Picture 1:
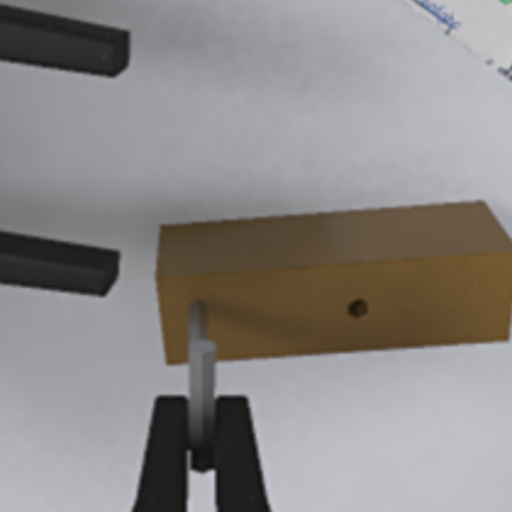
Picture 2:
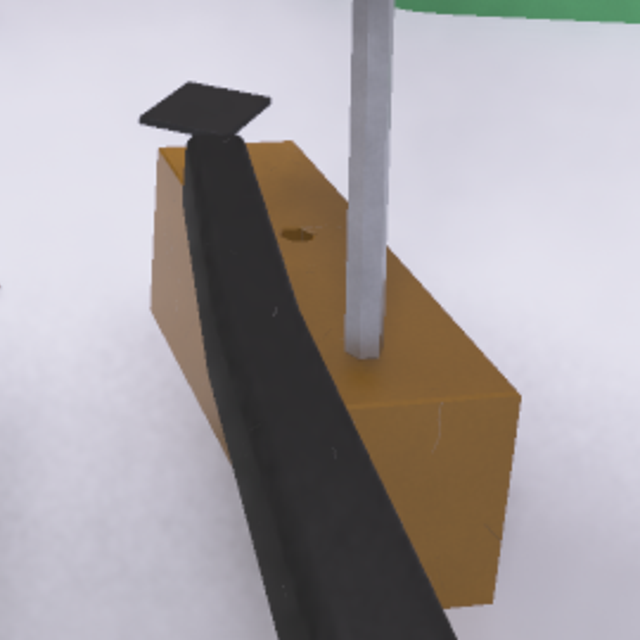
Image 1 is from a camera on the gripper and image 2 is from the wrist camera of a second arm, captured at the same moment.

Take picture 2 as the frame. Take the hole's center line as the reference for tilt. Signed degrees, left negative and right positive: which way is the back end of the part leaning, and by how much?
-4°
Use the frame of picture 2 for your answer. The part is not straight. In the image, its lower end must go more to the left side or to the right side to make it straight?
left
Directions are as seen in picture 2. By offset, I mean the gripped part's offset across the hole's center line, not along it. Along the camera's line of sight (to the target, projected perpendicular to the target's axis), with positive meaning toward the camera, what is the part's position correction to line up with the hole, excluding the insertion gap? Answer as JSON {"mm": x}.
{"mm": -41}
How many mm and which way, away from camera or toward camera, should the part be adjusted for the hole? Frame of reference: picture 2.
41 mm away from the camera.
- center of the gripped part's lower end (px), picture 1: (197, 307)
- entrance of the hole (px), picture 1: (359, 309)
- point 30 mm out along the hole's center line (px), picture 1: (378, 371)
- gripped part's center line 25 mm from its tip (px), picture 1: (199, 352)
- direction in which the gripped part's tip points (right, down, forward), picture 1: [-0.02, -0.47, 0.88]
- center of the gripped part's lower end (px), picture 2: (364, 352)
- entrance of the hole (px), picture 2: (297, 233)
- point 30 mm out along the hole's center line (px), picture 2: (311, 61)
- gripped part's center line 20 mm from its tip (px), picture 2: (367, 220)
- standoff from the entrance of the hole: 2 mm
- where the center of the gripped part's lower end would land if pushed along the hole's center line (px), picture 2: (362, 363)
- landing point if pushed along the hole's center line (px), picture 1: (197, 303)
